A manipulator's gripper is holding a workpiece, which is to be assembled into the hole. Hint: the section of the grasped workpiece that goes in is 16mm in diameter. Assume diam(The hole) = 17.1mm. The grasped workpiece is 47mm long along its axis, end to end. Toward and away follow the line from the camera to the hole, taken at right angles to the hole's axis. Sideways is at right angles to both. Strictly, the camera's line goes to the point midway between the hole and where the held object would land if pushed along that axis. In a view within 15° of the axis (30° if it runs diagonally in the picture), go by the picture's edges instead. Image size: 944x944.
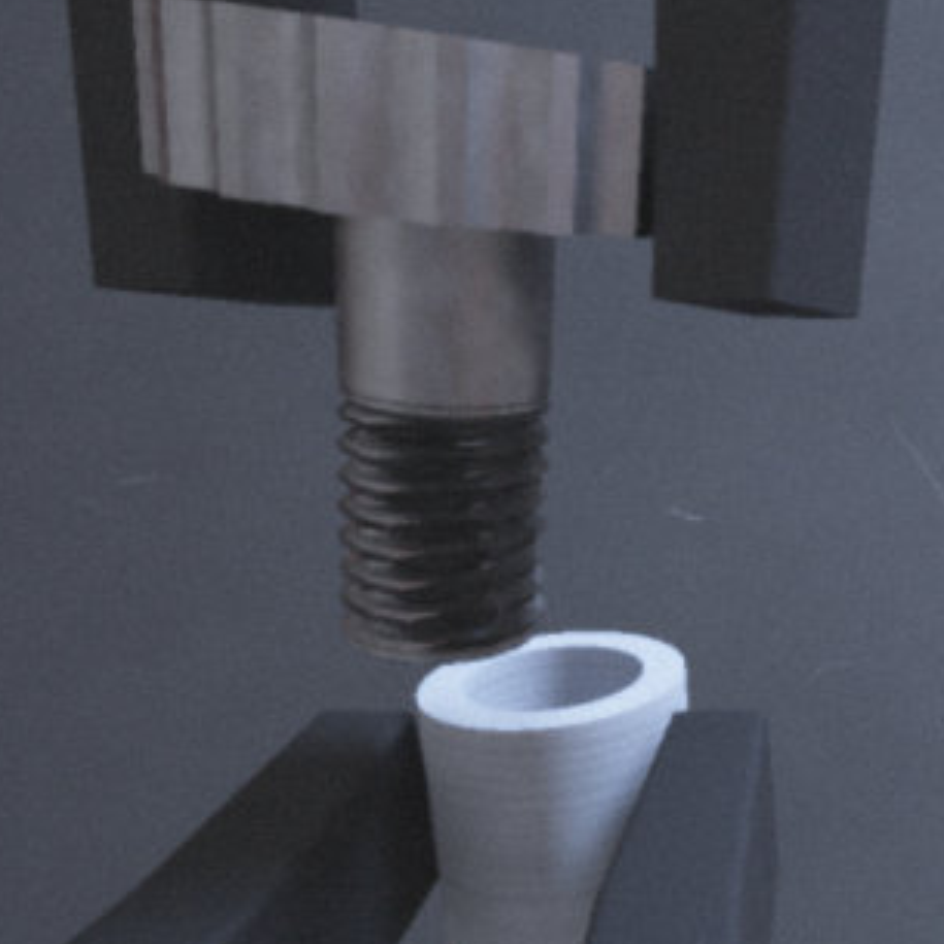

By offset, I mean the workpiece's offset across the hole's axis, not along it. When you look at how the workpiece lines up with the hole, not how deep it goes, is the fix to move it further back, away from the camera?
Yes
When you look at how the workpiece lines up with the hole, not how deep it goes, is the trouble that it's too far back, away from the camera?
No
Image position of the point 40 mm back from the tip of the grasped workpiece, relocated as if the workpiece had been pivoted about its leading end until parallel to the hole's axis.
[386, 132]
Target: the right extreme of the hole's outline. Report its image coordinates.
[643, 664]
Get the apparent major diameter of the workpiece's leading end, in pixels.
187 px
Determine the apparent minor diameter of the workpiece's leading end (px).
69 px
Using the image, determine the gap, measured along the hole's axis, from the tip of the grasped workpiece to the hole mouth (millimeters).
10.5 mm
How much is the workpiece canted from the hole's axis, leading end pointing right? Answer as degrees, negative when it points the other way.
-6.3
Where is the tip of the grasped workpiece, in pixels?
[444, 628]
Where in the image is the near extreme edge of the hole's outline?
[561, 708]
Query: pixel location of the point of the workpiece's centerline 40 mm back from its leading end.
[449, 136]
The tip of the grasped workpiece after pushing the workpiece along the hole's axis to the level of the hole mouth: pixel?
[458, 742]
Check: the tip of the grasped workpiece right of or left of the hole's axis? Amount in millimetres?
Left, 8.8 mm
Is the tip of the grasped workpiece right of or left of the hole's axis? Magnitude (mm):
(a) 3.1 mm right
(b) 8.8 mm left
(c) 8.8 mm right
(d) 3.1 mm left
b
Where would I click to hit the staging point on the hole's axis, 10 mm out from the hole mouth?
[545, 579]
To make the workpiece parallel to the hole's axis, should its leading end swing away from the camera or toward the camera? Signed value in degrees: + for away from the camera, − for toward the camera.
-5.1
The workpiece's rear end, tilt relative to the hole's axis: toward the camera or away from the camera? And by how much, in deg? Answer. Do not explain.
Toward, 5.1°
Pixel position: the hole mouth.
[554, 676]
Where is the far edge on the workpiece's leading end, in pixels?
[445, 596]
